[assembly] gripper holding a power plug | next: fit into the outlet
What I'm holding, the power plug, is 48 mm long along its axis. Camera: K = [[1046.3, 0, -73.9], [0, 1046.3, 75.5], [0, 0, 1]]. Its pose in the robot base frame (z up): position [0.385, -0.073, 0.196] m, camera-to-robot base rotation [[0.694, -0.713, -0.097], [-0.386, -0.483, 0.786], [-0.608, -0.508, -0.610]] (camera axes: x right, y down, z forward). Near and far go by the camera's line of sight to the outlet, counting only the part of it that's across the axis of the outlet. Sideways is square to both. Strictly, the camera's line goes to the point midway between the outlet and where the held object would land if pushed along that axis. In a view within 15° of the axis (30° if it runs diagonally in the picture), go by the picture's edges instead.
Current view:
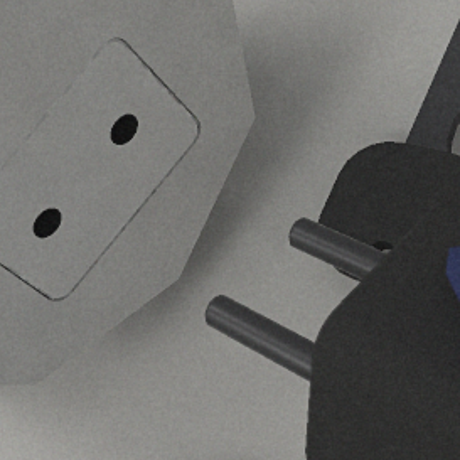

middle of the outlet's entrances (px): (85, 176)

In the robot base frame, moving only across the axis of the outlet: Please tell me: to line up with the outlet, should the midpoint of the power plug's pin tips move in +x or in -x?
-x
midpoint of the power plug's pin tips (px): (255, 268)

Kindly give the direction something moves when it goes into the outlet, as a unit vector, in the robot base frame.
[-0.13, 0.99, 0.00]

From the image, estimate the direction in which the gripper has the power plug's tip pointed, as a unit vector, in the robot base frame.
[-0.31, 0.94, 0.14]
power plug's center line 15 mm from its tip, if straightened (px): (345, 334)

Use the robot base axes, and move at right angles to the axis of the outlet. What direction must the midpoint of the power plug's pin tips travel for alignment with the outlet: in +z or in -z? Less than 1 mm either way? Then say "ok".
ok

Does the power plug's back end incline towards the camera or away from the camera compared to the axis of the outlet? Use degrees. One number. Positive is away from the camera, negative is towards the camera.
9
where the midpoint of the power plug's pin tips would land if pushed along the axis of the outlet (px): (102, 156)

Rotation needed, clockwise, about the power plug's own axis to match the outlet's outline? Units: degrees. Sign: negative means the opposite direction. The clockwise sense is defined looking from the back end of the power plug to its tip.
-33

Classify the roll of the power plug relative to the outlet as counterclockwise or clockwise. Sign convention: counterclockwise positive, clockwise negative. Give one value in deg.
-33
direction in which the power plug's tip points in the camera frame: [-0.66, -0.31, 0.68]

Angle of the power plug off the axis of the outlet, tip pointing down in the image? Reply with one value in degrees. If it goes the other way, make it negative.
10

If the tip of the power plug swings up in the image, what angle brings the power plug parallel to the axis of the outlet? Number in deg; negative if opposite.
10
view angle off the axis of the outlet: 48 deg

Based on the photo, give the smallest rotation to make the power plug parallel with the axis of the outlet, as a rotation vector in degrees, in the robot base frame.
[-8, -1, -10]
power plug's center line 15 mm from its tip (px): (363, 321)
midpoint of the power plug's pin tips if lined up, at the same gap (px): (236, 292)
